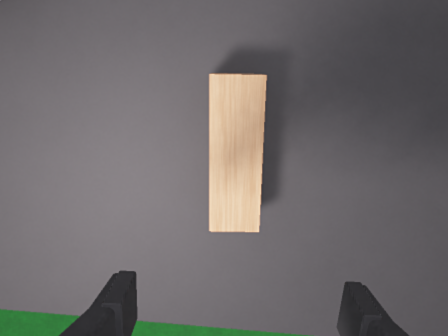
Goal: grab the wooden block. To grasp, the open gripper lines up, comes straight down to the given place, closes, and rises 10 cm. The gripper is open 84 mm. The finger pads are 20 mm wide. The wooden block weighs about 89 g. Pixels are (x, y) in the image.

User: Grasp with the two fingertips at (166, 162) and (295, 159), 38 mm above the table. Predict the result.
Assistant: It's held firmly, and lifts cleanly.
